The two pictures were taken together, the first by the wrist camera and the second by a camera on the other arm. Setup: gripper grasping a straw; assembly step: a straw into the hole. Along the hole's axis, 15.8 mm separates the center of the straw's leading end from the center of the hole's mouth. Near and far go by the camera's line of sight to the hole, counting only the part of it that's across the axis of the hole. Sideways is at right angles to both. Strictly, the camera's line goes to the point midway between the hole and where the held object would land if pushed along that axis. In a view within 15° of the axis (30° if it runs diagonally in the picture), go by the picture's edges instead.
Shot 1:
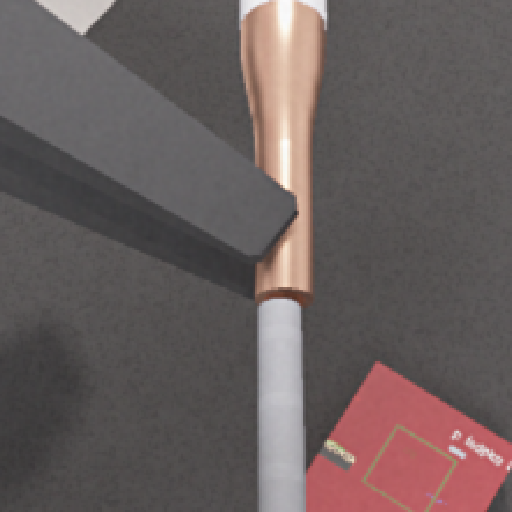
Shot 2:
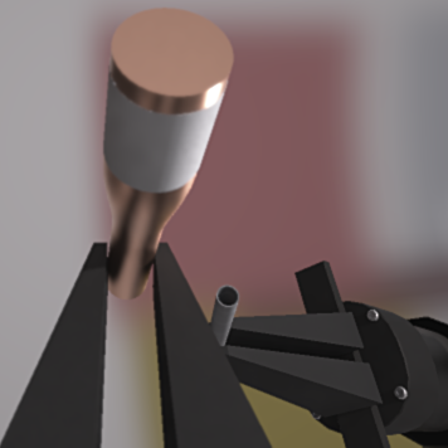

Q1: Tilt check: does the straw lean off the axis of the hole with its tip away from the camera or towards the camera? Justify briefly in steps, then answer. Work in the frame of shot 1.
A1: If it were straight, the straw would be seen about 66° from end-on
It's seen about 59° from end-on
Its back end leans 66 - 59 = 7° towards the camera, so its tip points away from the camera
So: Away
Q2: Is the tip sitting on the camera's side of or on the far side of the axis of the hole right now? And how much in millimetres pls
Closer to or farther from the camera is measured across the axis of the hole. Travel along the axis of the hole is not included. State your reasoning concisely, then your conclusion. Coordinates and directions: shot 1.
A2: Shot 1: tip at [279, 310], hole at [284, 300]
Shot 2: tip at [227, 296], hole at [126, 279]
Let g be the gap along the axis, d the offset away from shot 1's camera, and s the offset to the right in shot 1
s ≈ -0.9 mm
In shot 1 it looks 1.6 mm out along the axis: 0.91 g + 0.41 d = 1.6
In shot 2 it looks 30.5 mm across the axis (right is positive): -0.96 d - 0.28 s = 30.5
Solving: g = 16.0 mm, d = -31.5 mm
So: 31.5 mm to the camera's side
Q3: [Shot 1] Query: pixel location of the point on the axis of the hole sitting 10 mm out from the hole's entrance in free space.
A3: [284, 349]
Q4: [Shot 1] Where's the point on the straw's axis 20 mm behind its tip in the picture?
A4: [281, 426]
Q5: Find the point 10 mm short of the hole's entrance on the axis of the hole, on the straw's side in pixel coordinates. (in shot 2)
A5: [123, 292]
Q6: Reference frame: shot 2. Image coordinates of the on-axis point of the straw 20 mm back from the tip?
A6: [222, 316]
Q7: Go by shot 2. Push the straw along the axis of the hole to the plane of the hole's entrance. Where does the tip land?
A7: [240, 275]
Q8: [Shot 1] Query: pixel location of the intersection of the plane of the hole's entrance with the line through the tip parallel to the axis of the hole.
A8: [279, 218]
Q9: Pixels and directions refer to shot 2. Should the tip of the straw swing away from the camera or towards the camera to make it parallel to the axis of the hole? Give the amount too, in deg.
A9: 4° away
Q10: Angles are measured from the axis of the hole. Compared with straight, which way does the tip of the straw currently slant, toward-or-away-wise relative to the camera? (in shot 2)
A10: Toward the camera
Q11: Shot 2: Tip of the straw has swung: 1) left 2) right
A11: 1
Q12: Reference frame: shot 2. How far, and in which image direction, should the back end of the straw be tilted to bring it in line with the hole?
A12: 7° to the left
